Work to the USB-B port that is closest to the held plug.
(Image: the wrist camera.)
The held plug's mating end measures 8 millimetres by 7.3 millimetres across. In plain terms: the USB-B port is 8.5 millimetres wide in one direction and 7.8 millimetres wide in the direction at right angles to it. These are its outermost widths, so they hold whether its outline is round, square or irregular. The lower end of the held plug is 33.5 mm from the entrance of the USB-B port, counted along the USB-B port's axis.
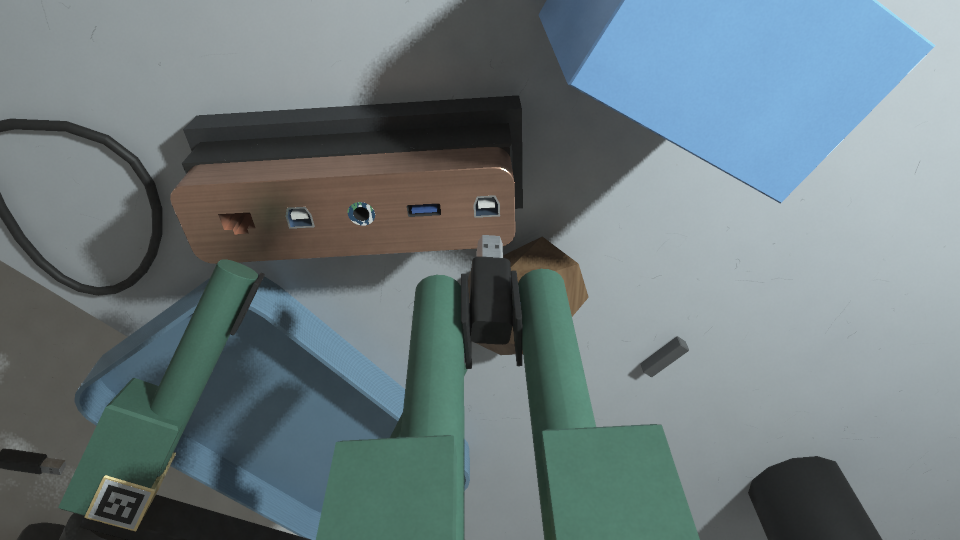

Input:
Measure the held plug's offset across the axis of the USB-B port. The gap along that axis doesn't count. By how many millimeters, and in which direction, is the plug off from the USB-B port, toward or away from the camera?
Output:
6 mm toward the camera

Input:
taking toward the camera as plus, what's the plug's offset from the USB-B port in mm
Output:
+6 mm

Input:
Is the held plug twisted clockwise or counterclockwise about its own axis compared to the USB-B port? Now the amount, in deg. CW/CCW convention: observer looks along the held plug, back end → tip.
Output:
Clockwise, 9 degrees

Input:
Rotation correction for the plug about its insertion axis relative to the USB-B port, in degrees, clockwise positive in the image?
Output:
-9

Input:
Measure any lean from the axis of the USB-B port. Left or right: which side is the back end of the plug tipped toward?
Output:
Left

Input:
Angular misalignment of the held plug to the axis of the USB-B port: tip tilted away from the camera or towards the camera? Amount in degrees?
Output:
Towards, 5 degrees

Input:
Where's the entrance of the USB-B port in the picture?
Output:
(486, 206)

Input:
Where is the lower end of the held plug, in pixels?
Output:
(489, 243)

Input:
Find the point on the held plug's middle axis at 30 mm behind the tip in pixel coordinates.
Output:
(490, 310)

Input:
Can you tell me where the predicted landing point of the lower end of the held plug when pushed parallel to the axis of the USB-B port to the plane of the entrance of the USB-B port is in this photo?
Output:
(486, 192)
